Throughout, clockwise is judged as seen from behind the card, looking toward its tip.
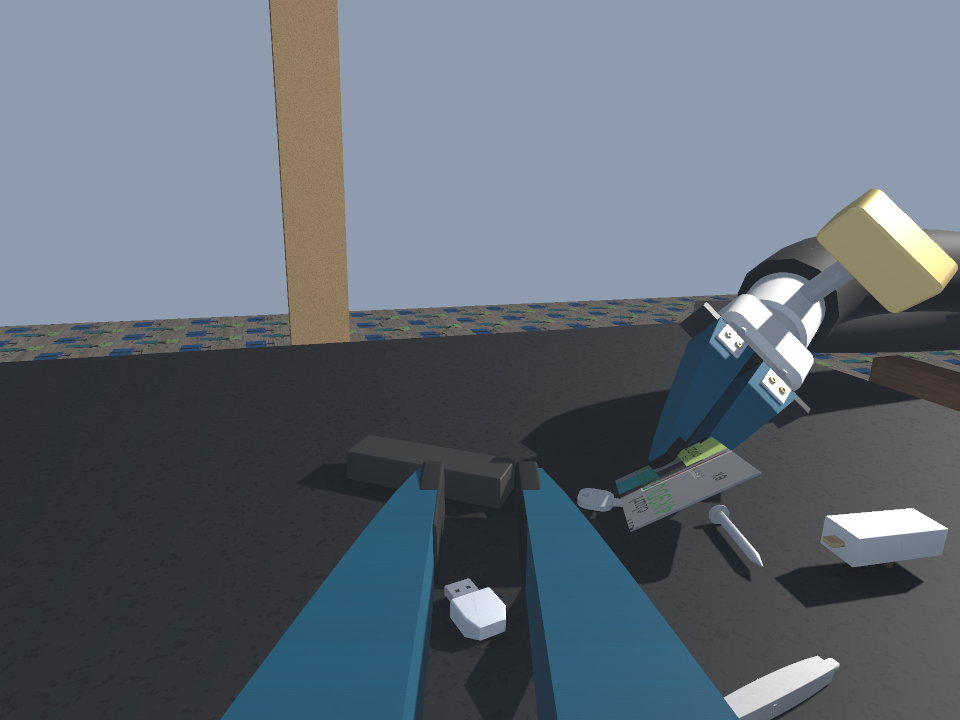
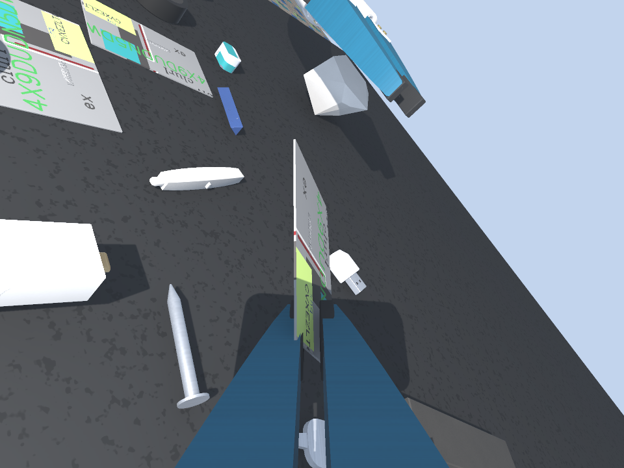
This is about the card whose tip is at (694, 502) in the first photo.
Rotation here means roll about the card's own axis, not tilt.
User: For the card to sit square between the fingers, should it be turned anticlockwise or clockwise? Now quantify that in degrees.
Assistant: 16° clockwise
